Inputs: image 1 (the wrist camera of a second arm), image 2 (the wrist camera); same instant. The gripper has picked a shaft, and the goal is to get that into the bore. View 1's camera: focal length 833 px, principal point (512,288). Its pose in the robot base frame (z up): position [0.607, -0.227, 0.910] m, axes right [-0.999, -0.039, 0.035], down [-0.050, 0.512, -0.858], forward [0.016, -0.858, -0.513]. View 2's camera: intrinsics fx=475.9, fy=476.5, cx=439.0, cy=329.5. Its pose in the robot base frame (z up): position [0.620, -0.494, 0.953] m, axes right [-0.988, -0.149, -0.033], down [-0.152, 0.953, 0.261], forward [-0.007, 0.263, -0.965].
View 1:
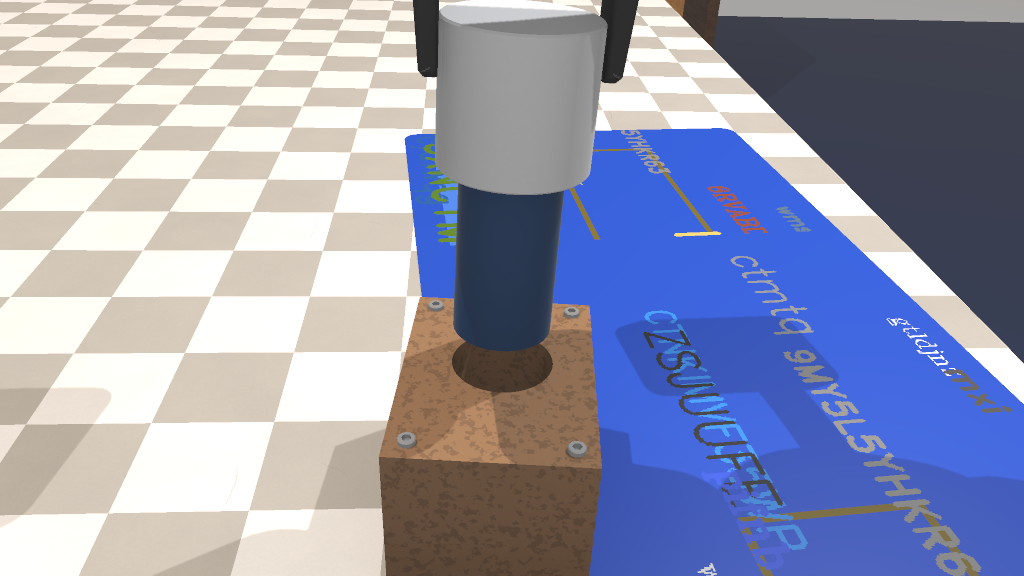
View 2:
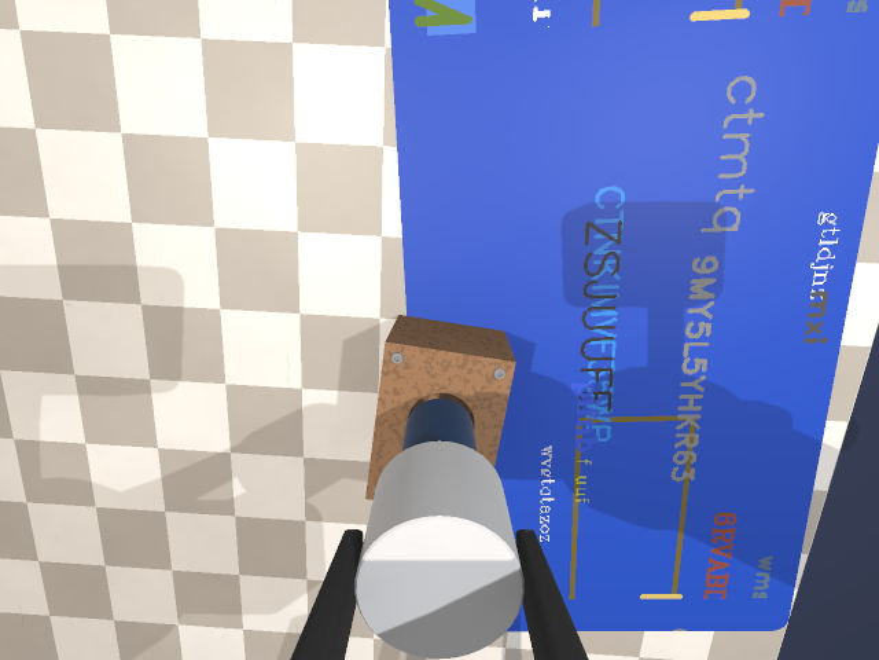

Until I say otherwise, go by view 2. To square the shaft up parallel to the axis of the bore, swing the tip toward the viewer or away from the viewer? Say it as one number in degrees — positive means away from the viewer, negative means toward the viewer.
-1

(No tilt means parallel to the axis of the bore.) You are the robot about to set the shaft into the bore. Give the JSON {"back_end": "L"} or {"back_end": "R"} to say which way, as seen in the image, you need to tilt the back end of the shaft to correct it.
{"back_end": "L"}

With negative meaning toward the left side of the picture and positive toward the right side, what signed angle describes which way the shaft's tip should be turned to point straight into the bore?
+2°

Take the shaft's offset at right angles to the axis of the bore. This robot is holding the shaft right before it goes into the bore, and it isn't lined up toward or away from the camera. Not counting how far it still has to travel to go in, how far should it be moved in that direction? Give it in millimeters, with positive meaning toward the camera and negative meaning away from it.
-3 mm

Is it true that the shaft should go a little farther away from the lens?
Yes

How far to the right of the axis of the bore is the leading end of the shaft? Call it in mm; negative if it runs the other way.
0

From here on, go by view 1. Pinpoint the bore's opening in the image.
(502,361)

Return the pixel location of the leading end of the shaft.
(501,324)

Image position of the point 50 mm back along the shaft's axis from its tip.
(514,143)

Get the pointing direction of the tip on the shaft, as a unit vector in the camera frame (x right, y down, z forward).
[-0.06, 0.87, 0.49]

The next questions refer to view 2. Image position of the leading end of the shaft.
(439,430)

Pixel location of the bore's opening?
(440,424)

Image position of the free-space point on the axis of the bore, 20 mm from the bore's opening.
(439,449)

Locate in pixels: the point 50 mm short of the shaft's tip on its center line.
(439,510)

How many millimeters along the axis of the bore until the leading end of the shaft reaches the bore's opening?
10 mm

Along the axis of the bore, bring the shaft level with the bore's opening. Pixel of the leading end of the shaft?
(440,418)

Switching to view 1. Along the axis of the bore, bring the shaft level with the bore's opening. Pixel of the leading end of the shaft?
(500,355)
